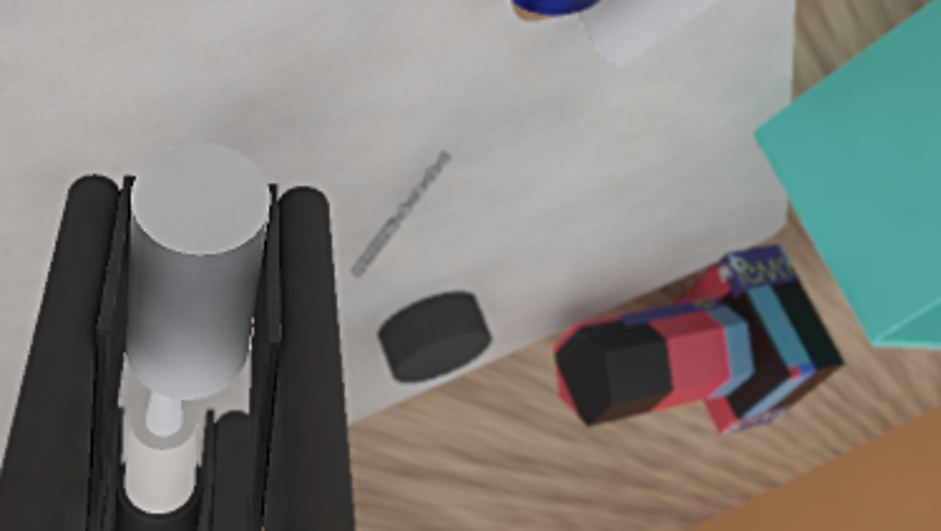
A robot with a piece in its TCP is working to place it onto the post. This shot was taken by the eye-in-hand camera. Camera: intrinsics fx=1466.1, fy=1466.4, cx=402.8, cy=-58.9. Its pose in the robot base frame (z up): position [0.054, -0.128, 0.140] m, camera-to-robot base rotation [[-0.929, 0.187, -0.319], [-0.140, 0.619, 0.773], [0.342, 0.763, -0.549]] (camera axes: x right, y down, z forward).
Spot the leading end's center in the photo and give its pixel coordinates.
(187, 345)

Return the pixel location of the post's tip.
(166, 375)

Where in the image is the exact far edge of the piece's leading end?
(191, 292)

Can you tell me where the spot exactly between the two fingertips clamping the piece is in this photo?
(194, 269)

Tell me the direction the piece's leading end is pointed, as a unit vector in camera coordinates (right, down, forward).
[-0.15, 0.73, 0.67]

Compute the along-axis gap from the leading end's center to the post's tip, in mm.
11.9

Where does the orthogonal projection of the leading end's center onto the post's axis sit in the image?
(170, 320)

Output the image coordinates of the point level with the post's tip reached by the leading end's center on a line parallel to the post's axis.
(183, 399)

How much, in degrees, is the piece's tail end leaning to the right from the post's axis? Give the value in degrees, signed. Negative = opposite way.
0

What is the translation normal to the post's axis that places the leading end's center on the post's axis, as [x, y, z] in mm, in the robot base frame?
[1.1, 0.6, -3.8]

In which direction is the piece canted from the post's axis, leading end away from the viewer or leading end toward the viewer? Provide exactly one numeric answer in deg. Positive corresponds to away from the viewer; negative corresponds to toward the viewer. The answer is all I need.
1

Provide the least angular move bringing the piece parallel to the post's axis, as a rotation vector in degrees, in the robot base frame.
[2, 0, 0]

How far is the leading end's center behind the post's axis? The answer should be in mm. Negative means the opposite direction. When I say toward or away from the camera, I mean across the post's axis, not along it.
-3.3

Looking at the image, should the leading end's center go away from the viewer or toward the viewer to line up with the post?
Away

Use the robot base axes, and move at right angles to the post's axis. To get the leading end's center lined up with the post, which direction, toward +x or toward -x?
+x

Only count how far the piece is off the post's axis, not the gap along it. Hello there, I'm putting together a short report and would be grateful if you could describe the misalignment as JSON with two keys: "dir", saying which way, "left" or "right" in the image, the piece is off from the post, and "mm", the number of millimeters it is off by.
{"dir": "right", "mm": 2.2}

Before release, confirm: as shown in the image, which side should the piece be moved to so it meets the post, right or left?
Left

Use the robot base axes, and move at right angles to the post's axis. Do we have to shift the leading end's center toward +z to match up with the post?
No
